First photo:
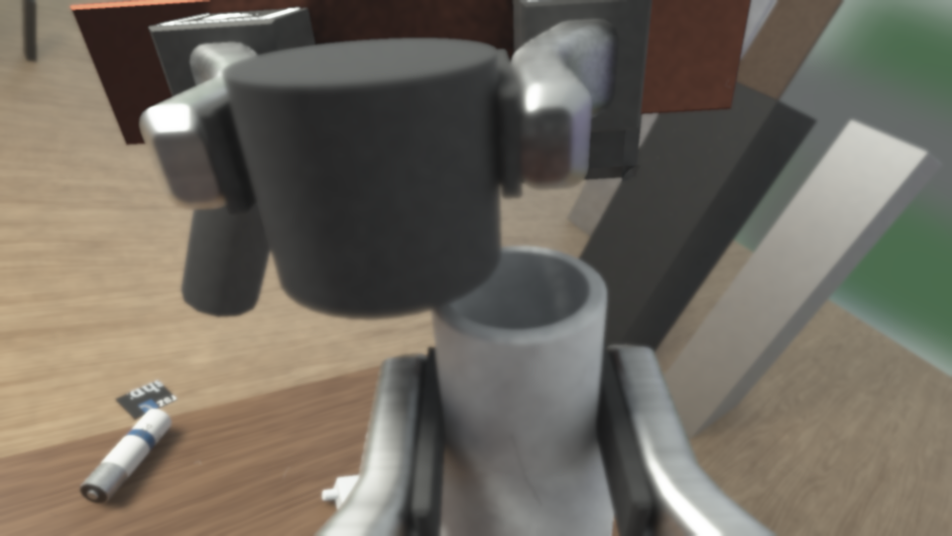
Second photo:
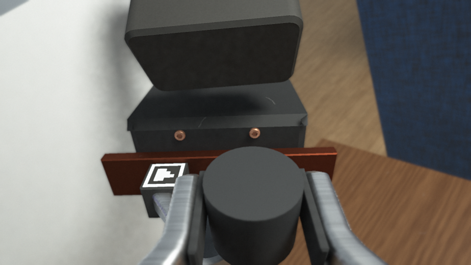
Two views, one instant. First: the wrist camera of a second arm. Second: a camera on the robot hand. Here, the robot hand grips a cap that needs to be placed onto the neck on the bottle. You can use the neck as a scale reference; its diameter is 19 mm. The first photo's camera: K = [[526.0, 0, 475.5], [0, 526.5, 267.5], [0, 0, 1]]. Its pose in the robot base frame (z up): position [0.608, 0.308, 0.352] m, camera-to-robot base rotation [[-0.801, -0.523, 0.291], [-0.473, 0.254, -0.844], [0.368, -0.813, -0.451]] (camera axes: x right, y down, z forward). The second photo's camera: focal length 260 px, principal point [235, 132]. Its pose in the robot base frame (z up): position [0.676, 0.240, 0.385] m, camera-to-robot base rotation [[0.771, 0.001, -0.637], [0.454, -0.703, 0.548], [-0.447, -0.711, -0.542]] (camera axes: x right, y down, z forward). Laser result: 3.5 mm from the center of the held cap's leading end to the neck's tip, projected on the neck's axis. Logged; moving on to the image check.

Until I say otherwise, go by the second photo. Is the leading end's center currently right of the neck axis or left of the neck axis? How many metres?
right, 0.013 m
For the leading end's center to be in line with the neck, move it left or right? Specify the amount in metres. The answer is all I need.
left, 0.013 m
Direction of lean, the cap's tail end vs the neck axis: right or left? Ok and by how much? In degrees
left, 1°
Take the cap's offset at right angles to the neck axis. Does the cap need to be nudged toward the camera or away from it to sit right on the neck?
Away from it
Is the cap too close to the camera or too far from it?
Too close
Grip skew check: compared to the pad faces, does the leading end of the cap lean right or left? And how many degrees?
right, 1°
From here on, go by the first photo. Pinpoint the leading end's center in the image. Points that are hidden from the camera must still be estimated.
[392, 256]
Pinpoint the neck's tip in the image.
[516, 286]
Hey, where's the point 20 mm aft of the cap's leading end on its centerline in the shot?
[364, 60]
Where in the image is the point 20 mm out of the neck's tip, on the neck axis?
[513, 96]
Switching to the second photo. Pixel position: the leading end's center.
[252, 228]
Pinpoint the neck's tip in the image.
[207, 232]
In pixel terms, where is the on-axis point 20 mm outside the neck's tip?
[199, 185]
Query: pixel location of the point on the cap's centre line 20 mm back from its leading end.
[252, 178]
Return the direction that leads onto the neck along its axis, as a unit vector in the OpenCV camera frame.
[0.03, 0.81, 0.58]
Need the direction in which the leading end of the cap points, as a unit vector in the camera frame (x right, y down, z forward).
[0.04, 0.81, 0.58]
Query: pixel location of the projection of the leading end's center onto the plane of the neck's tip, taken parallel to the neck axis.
[252, 236]
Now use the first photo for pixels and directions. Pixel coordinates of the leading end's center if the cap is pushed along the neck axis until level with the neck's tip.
[396, 284]
